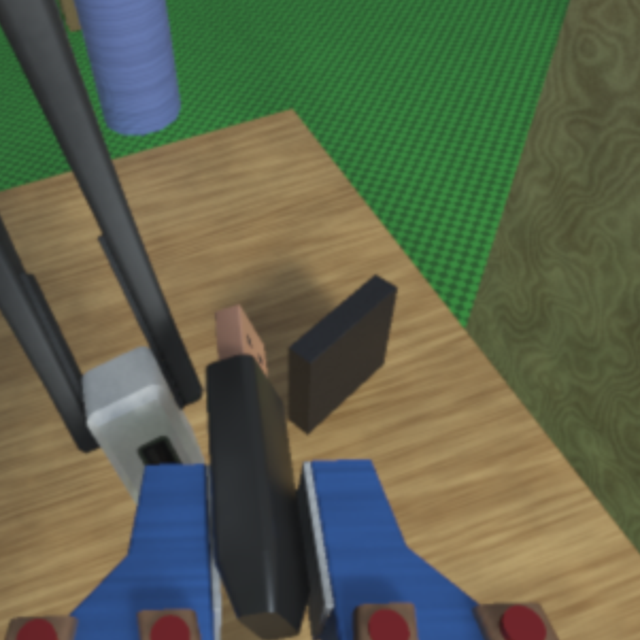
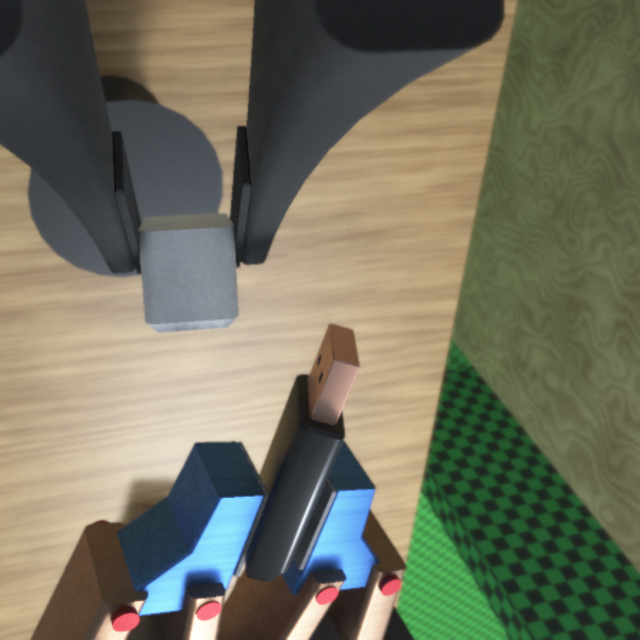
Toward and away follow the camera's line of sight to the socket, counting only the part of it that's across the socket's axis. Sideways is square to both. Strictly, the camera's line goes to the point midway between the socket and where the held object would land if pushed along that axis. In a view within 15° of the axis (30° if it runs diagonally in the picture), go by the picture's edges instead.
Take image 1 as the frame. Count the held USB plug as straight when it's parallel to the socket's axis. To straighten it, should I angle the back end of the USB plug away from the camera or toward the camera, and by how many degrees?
Toward the camera, 19 degrees
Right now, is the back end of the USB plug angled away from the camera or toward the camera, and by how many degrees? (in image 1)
Away from the camera, 19 degrees
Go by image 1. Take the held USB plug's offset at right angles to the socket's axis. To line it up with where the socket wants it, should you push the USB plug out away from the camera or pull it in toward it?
Push out
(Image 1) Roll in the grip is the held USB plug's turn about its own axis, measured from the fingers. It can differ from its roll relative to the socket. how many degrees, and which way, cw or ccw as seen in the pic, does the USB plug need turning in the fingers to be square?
23° cw
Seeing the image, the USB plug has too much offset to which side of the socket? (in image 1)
The right
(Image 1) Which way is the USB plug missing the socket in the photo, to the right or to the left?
It's missing it to the right.
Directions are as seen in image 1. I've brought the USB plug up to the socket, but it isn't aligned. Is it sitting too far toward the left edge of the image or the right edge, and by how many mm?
The right edge, 22 mm
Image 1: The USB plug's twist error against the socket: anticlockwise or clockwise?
The twist error is anticlockwise.
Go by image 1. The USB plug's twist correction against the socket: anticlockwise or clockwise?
The twist correction is clockwise.
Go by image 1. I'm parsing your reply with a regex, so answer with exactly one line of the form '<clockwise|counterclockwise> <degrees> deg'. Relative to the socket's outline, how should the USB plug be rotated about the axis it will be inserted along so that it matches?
clockwise 5 deg
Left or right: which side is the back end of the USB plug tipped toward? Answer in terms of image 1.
Left
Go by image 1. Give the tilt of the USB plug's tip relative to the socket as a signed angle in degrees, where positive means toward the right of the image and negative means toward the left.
+17°
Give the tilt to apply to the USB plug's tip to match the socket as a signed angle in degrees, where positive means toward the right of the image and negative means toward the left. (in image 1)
-17°
